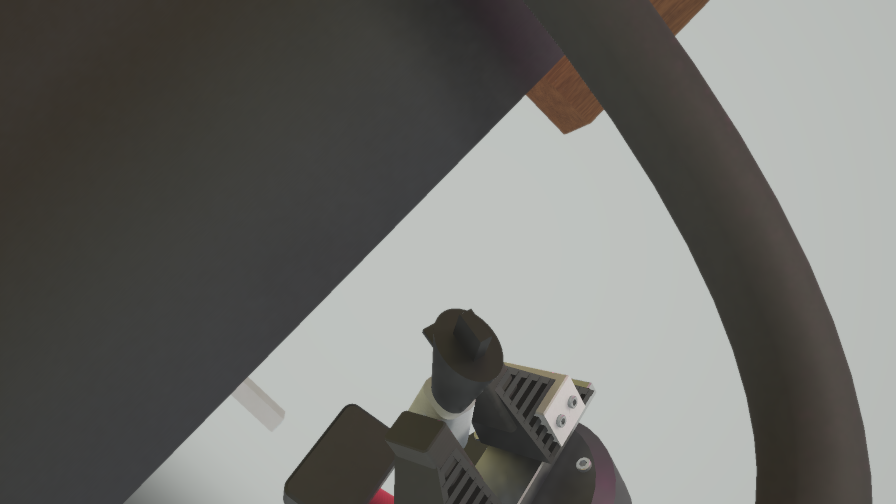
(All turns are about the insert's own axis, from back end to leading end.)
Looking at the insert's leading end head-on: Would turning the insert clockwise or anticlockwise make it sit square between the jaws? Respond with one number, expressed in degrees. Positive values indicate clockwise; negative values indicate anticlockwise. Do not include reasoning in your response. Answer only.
-23

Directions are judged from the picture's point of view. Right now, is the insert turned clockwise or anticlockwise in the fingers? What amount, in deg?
23° clockwise

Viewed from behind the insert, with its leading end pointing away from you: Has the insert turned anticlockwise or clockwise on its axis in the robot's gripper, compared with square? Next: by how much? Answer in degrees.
23° anticlockwise
